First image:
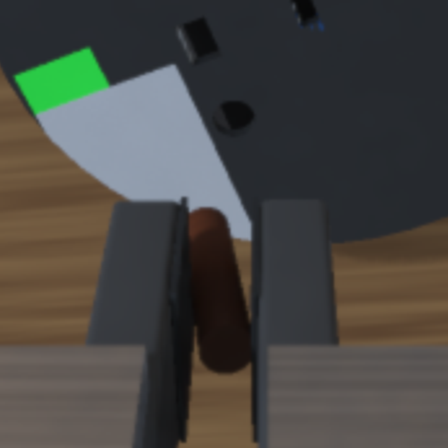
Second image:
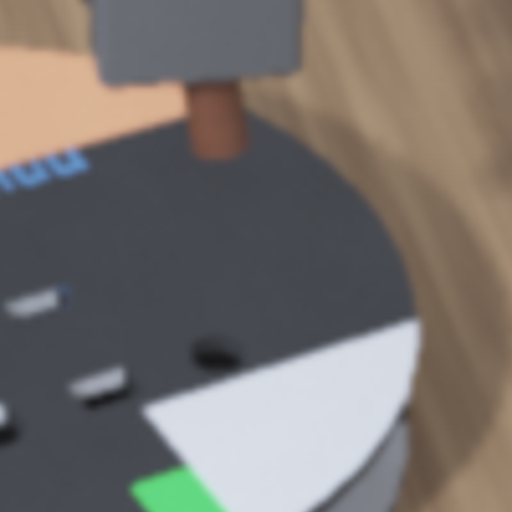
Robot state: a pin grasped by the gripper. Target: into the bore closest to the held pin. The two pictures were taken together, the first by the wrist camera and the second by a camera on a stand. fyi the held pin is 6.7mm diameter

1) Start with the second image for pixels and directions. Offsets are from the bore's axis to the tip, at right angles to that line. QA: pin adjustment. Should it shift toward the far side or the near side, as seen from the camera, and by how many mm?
Far side, 3.4 mm

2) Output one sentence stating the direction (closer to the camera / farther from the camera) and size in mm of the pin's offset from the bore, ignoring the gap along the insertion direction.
The pin is 3.4 mm closer to the camera.

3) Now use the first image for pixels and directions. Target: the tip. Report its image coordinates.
[205, 228]

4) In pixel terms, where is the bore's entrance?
[234, 118]

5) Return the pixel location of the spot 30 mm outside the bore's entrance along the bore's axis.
[229, 221]

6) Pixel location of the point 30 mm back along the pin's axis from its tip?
[224, 336]

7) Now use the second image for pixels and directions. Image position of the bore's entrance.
[218, 353]

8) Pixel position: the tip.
[221, 143]

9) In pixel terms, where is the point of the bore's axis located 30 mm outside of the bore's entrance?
[227, 151]

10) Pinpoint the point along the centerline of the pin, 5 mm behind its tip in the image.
[214, 105]

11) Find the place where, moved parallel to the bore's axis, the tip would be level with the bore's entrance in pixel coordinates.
[211, 371]

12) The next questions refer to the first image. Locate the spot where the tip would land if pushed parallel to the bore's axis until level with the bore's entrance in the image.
[214, 111]
